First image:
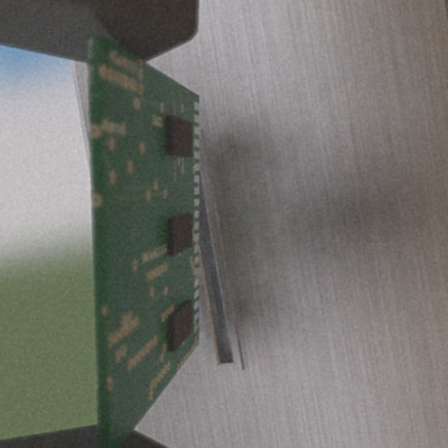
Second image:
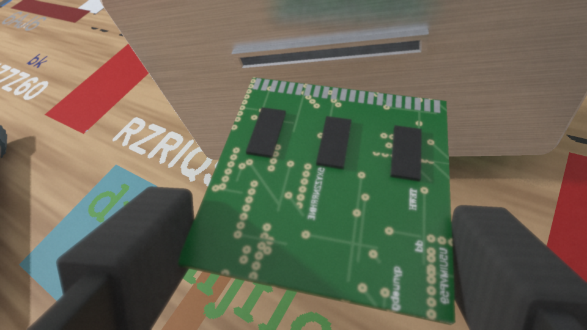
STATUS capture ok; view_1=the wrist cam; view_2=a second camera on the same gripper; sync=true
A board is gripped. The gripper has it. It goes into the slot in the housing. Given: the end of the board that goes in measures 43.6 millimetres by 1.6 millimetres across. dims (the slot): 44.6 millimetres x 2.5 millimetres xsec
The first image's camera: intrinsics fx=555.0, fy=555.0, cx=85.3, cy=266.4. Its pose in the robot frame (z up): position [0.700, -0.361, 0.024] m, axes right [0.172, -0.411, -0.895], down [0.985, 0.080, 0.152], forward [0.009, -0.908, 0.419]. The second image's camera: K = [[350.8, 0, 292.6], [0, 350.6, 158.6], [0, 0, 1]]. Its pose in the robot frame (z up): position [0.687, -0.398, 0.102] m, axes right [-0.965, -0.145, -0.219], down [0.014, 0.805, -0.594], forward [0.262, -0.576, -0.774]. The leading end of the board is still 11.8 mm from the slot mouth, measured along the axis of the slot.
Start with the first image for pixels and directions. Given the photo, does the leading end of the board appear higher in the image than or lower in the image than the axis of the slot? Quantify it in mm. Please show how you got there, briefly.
Leading end at (194, 223), slot at (206, 252)
Gap along the axis ≈ 11.8 mm
Pushed straight in, it lands at (208, 223)
Its miss has a component of 29.6 px toward the top of the picture
Scale that way ≈ 5.09 px/mm
Offset = 29.6 / 5.09 = 5.8 mm
Final answer: Higher, 5.8 mm
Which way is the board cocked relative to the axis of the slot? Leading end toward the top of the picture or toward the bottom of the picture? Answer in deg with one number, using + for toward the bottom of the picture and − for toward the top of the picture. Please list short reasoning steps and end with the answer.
Leading end at (194, 223)
30 mm back along its center line: (144, 242)
If it were straight, that would be at (140, 225)
The difference has a component of 16.5 px toward the bottom of the picture
At about 7.83 px/mm, that's 16.5 / 7.83 = 2.1 mm
Its tail end leans asin(2.1 / 30) = 4° that way, so its leading end points toward the top of the picture
Final answer: -4
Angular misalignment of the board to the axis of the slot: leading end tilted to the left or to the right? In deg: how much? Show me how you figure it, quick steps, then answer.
Leading end at (194, 223)
30 mm back along its center line: (144, 242)
If it were straight, that would be at (140, 225)
The difference has a component of 3.9 px to the right
At about 7.45 px/mm, that's 3.9 / 7.45 = 0.5 mm
Its tail end leans asin(0.5 / 30) = 1° that way, so its leading end points to the left
Final answer: Left, 1 deg
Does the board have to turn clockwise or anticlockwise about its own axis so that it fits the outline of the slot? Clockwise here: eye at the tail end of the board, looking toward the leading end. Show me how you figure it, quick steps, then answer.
Across its leading end, its midline runs from (194, 97) to (194, 341)
Matched to the slot, that would run from (171, 102) to (217, 341)
So it's rolled about 11° clockwise
Final answer: Anticlockwise
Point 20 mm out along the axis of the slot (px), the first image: (180, 259)
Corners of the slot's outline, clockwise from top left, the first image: (181, 142), (193, 139), (232, 363), (219, 364)
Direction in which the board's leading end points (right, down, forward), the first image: [0.39, -0.15, 0.91]
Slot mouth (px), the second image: (324, 55)
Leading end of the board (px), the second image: (345, 90)
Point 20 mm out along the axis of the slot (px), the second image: (315, 113)
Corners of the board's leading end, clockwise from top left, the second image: (254, 76), (445, 100), (442, 105), (254, 81)
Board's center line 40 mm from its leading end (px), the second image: (313, 260)
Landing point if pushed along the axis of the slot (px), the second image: (348, 57)
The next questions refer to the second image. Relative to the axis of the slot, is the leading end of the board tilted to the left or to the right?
Right
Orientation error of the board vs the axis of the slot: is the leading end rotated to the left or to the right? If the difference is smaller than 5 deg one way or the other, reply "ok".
ok
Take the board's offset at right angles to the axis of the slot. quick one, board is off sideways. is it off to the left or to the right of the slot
to the right
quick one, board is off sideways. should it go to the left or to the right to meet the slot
to the left
